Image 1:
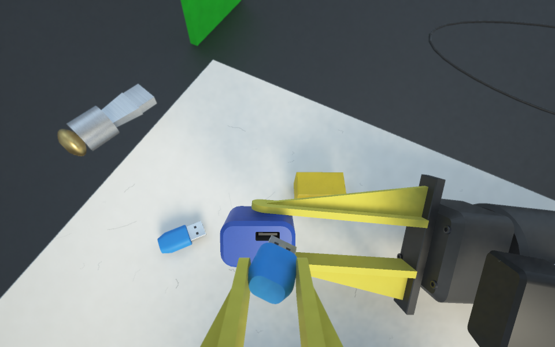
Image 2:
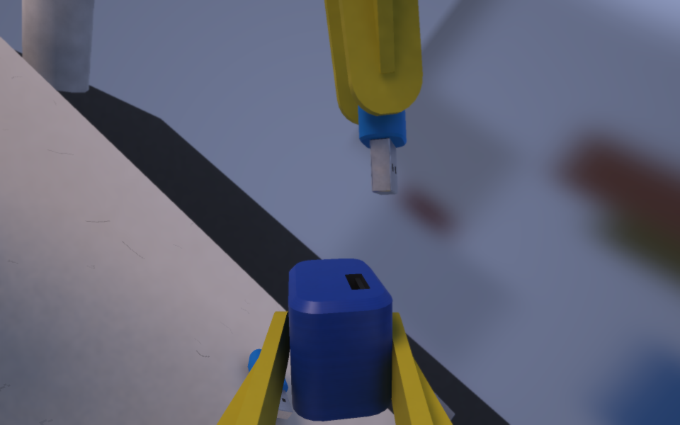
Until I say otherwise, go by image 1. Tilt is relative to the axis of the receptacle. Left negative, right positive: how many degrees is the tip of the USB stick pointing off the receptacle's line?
9°

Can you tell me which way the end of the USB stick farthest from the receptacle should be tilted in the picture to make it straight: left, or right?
Right

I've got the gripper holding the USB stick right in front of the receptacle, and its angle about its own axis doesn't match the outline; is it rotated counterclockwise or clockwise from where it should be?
It's rotated 23° clockwise from where it should be.

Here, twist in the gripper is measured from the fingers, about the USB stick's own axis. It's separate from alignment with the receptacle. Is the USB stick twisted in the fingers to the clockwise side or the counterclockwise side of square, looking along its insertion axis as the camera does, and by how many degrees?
the clockwise side, 23 degrees

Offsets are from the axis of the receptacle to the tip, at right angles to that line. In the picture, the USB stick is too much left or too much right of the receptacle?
Too much right

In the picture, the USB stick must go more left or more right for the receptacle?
More left

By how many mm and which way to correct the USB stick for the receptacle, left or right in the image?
7 mm left

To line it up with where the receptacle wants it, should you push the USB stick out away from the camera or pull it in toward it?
Push out

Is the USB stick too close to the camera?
Yes.

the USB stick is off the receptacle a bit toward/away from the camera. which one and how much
toward, 6 mm
